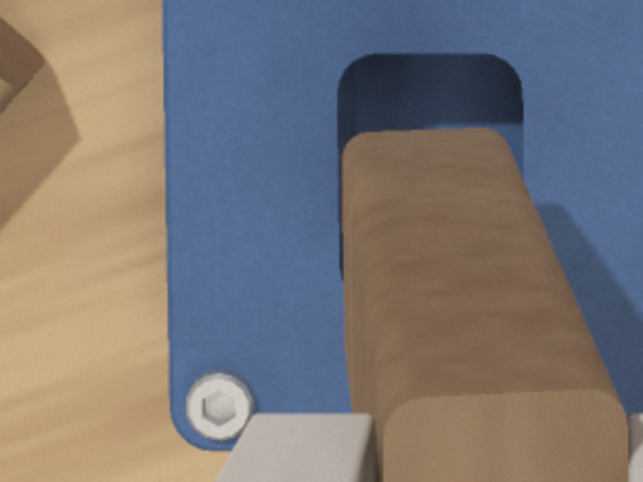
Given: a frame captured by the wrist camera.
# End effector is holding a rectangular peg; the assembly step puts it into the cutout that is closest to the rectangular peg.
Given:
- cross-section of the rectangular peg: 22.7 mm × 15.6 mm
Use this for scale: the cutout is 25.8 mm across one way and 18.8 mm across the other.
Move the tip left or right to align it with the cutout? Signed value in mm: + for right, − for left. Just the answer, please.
-1.3

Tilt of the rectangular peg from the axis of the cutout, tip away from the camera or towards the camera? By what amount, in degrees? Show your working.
Tip at [427, 250]
50 mm back along its center line: [477, 447]
If it were straight, that would be at [379, 453]
The difference has a component of 27.2 px towards the camera
At about 13.58 px/mm, that's 27.2 / 13.58 = 2.0 mm
Its back end leans asin(2.0 / 50) = 2° that way, so its tip points away from the camera
=> 2 degrees away

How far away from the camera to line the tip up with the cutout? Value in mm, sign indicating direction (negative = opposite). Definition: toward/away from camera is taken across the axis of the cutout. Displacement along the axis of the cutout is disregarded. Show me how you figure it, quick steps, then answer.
Tip at [427, 250], cutout at [430, 180]
Gap along the axis ≈ 19.4 mm
Pushed straight in, it lands at [440, 194]
Its miss has a component of 11.7 px away from the camera
Scale that way ≈ 9.78 px/mm
Offset = 11.7 / 9.78 = 1.2 mm
=> -1.2

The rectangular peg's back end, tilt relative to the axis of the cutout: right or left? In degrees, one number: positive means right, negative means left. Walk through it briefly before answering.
Tip at [427, 250]
50 mm back along its center line: [477, 447]
If it were straight, that would be at [379, 453]
The difference has a component of 93.8 px right
At about 13.87 px/mm, that's 93.8 / 13.87 = 6.8 mm
Its back end leans asin(6.8 / 50) = 8° that way, so its tip points left
=> 8

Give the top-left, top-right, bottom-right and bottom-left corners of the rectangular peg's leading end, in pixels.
[341, 133], [509, 126], [512, 367], [344, 375]

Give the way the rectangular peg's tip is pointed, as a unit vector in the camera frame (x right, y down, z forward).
[-0.11, -0.05, 0.99]

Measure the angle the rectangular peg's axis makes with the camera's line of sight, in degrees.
17

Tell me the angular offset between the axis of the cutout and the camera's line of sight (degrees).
15

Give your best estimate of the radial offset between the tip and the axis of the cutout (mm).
1.8
